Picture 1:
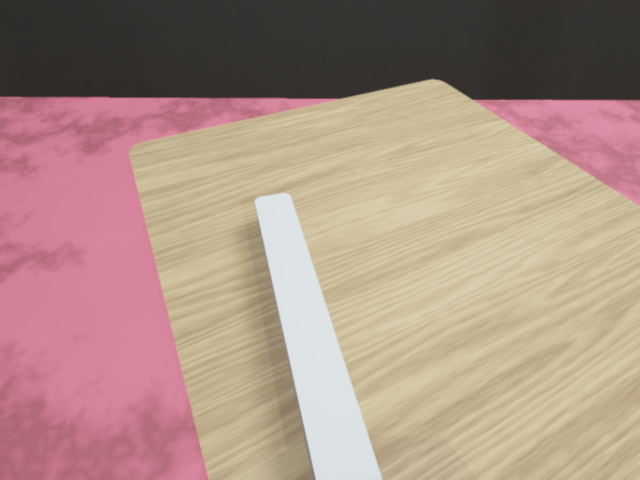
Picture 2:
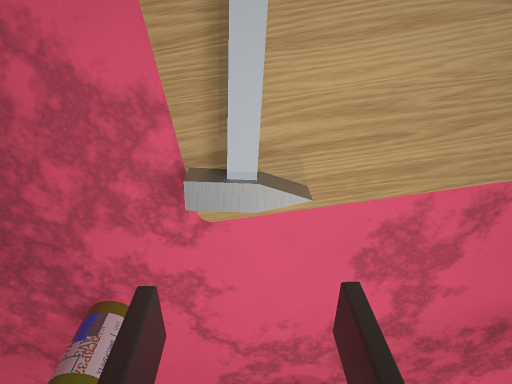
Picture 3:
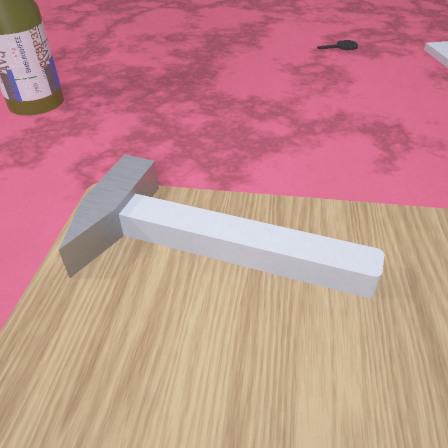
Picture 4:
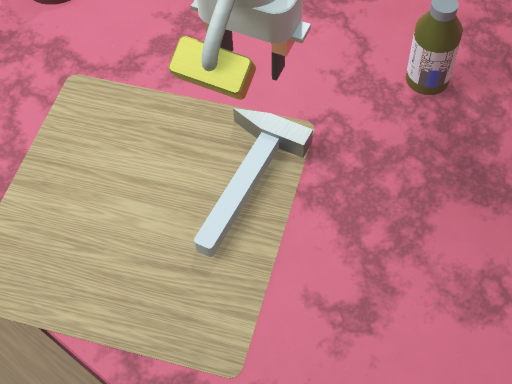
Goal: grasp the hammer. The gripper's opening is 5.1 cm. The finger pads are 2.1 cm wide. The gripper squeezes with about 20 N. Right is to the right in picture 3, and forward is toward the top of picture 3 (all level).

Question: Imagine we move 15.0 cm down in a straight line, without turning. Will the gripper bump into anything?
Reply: No
